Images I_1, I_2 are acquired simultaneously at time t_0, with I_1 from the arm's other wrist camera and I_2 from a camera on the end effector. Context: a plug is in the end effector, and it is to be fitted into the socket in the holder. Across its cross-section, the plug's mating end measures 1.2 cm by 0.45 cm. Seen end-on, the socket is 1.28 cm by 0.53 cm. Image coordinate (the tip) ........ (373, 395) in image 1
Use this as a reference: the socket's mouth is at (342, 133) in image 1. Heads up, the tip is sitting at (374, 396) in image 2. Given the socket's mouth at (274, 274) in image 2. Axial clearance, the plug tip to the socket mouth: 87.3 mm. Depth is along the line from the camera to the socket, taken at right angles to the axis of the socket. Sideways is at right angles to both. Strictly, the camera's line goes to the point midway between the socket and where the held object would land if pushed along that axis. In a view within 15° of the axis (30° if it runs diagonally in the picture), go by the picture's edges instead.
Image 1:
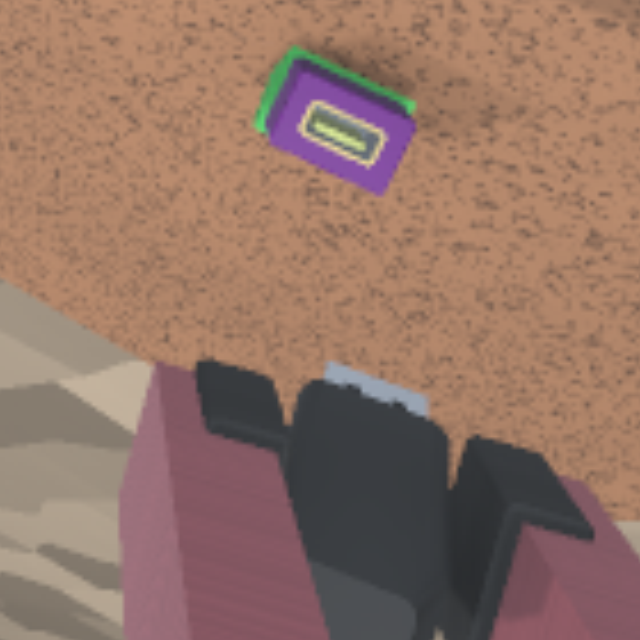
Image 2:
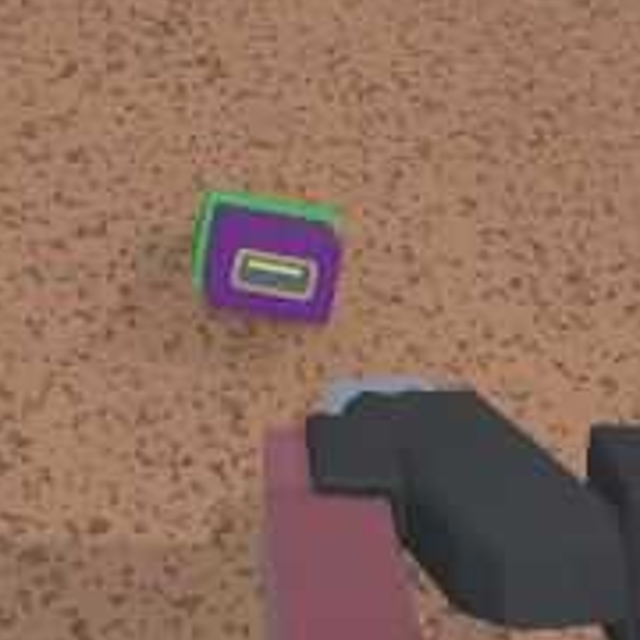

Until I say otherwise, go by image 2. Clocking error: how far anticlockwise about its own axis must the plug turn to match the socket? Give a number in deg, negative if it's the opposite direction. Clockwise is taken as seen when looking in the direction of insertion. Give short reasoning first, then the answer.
Across its tip, its midline runs from (374, 415) to (374, 376)
Matched to the socket, that would run from (371, 415) to (378, 376)
So it's rolled about 10° anticlockwise
So: -10

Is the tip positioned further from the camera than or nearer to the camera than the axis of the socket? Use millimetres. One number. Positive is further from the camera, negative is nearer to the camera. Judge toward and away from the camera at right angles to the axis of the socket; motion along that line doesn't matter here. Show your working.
Image 2: tip at (374, 396), socket at (274, 274)
Image 1: tip at (373, 395), socket at (342, 133)
Let g be the gap along the axis, d the offset away from image 2's camera, and s the offset to the right in image 2
s ≈ 6.7 mm
In image 2 it looks 16.8 mm out along the axis: 0.31 g + 0.95 d - 0.04 s = 16.8
In image 1 it looks 29.2 mm out along the axis: 0.24 g - 0.93 d - 0.26 s = 29.2
Solving: g = 87.7 mm, d = -10.6 mm
So: -10.6
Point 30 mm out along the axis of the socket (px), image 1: (362, 177)
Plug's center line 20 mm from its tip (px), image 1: (363, 468)
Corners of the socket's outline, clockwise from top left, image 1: (315, 104), (382, 135), (369, 162), (302, 130)
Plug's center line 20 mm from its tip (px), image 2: (439, 461)
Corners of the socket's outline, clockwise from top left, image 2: (241, 252), (312, 266), (307, 295), (236, 282)
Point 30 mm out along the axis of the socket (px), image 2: (295, 332)
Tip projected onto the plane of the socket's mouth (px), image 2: (287, 205)
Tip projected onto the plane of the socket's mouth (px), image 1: (312, 195)

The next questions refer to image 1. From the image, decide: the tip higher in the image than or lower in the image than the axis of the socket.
Lower
